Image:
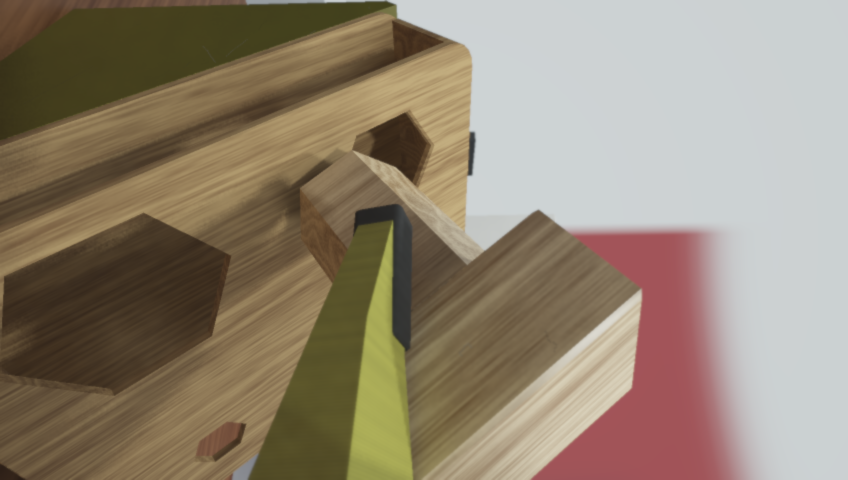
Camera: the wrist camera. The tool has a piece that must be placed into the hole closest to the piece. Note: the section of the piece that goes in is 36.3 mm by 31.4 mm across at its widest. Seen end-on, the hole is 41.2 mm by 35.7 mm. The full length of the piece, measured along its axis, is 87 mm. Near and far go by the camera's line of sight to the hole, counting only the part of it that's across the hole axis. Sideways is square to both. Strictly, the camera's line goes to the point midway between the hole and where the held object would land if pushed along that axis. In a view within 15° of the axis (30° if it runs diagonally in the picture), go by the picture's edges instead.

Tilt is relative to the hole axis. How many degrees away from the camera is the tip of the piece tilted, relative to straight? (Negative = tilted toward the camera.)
5°
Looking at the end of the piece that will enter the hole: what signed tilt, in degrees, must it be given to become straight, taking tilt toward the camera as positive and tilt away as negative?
5°
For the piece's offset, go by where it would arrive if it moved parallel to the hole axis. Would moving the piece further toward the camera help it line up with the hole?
No
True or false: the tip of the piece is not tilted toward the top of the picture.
False
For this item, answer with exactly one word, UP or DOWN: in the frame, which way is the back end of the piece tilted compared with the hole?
DOWN
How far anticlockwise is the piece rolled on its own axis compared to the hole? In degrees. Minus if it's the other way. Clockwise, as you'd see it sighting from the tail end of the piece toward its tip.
19
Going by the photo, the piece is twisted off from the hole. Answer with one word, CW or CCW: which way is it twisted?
CCW
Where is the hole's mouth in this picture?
(388, 170)
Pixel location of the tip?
(347, 200)
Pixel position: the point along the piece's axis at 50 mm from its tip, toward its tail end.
(440, 307)
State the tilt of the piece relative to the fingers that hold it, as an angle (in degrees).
36°
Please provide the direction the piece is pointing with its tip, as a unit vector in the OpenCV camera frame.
[-0.55, -0.57, 0.61]
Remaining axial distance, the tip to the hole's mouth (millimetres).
6.4 mm
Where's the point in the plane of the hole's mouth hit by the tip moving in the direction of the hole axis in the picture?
(335, 191)
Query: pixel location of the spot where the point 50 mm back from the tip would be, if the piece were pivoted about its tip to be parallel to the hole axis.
(464, 291)
